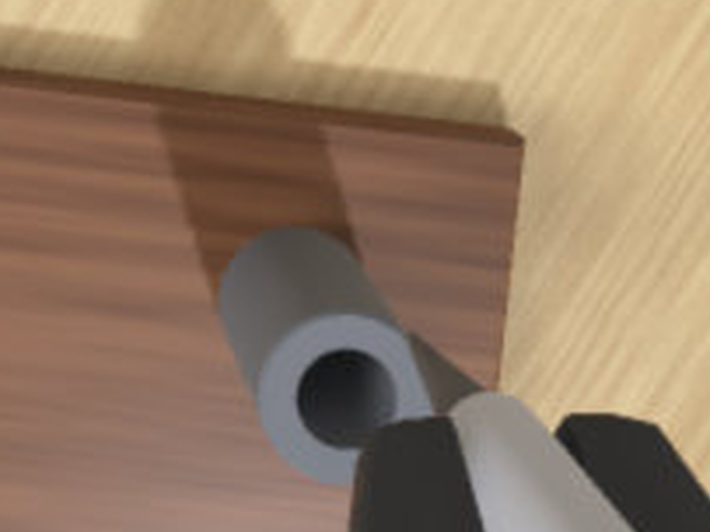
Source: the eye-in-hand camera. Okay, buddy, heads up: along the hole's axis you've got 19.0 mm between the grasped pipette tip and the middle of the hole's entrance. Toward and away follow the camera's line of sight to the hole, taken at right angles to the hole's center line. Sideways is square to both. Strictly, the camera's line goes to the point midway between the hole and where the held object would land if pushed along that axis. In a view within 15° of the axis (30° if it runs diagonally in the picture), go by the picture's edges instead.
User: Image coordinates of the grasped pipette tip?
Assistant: [411, 338]
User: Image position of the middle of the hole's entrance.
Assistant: [346, 399]
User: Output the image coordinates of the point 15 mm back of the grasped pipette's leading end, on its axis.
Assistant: [481, 432]
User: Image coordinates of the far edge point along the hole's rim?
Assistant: [373, 443]
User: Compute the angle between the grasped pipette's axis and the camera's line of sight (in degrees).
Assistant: 28
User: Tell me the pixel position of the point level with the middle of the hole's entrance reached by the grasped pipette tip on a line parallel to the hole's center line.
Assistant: [351, 251]
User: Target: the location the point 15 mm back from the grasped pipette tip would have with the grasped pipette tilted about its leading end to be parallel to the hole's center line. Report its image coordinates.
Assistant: [474, 429]
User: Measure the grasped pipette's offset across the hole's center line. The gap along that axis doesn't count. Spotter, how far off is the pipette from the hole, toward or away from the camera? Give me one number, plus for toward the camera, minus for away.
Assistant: +11 mm
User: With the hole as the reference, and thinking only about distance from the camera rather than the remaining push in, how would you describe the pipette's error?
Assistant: Closer to the camera than the target
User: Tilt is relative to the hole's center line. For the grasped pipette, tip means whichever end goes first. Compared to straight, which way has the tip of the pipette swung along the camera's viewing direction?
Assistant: Toward the camera
